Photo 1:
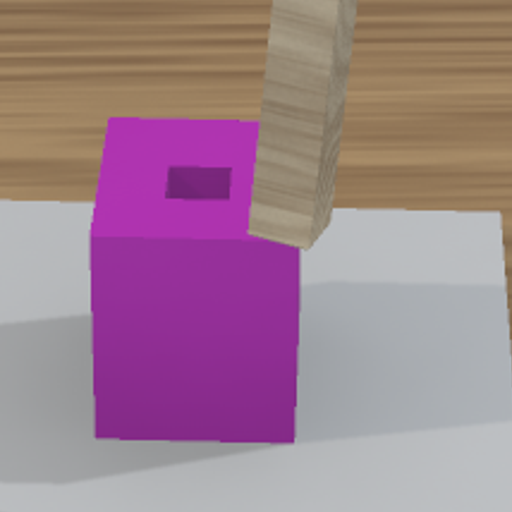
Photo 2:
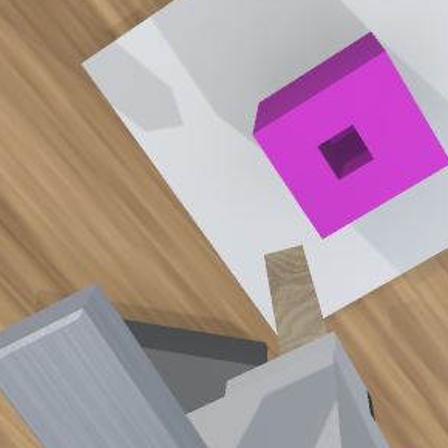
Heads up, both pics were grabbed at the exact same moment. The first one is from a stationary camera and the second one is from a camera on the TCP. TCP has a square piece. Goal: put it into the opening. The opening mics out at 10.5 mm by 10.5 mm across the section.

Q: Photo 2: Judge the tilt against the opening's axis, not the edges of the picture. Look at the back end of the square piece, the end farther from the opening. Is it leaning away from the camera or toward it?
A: Away
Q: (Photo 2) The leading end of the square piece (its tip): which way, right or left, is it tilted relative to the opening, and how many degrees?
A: Left, 6°
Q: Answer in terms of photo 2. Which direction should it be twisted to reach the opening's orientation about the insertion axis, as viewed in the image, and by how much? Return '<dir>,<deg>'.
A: counterclockwise,19
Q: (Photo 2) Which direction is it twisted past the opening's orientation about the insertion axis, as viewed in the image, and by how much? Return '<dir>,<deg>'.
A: clockwise,19
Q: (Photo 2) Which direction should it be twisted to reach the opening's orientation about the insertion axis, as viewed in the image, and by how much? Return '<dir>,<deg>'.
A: counterclockwise,19
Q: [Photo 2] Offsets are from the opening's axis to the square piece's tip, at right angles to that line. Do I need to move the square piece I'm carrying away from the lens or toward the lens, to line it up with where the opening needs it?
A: I need to move it toward the lens.
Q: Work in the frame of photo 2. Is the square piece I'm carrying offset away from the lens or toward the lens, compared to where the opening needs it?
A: It's offset away from the lens.
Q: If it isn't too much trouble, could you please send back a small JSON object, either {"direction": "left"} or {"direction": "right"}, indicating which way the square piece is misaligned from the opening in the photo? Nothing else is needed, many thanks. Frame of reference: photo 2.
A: {"direction": "left"}
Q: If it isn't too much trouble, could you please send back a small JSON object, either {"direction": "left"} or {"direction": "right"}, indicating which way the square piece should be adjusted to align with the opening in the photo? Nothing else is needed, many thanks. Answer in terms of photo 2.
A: {"direction": "right"}
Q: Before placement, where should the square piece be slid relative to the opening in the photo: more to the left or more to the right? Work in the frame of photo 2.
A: It should be slid more to the right.
